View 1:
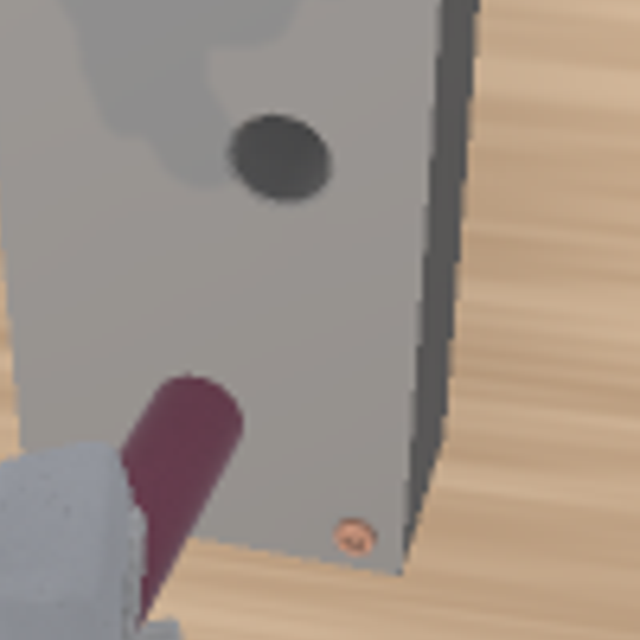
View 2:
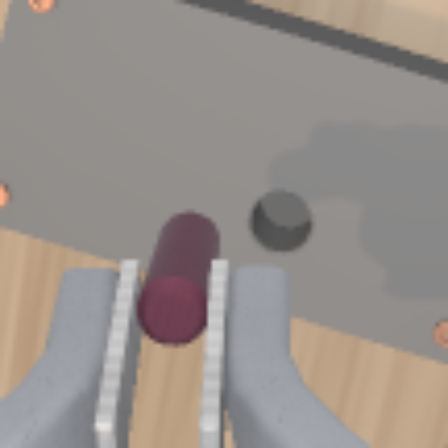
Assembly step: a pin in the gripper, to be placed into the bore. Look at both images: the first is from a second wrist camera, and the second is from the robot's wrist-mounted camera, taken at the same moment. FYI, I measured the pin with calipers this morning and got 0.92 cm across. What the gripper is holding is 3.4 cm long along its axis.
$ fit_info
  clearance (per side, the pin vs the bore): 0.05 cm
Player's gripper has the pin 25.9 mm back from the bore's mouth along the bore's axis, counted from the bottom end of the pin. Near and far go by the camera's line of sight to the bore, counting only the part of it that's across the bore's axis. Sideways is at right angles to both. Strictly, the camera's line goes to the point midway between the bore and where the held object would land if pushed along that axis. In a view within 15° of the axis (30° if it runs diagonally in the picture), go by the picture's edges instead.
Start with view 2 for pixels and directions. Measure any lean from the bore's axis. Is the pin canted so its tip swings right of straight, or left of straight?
Left

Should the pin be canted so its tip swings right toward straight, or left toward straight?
Right

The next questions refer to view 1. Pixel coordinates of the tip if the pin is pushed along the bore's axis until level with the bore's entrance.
[271, 256]

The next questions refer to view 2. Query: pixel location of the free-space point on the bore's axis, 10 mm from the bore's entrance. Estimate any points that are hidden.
[274, 239]

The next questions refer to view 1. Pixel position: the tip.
[200, 411]

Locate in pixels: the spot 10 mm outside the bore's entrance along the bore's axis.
[253, 216]

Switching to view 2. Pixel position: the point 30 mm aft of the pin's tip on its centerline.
[174, 303]

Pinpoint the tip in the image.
[190, 240]

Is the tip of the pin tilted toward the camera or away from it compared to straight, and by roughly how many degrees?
Away from the camera, 3°

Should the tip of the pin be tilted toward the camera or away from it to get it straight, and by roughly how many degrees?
Toward the camera, 3°

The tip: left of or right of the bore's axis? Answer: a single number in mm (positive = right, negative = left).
-11.7

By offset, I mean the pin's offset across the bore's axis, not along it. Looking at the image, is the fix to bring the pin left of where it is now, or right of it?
The fix is to bring it right.

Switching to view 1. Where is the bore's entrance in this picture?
[279, 162]

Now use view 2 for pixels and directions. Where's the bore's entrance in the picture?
[280, 223]

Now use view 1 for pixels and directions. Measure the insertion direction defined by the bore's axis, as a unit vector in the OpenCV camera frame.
[0.26, -0.70, 0.67]

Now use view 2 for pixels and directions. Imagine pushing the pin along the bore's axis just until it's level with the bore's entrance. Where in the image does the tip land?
[214, 198]

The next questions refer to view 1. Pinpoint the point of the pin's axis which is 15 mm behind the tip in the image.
[147, 503]

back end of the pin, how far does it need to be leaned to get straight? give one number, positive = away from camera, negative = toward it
+4°

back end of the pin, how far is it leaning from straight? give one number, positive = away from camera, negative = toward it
-4°
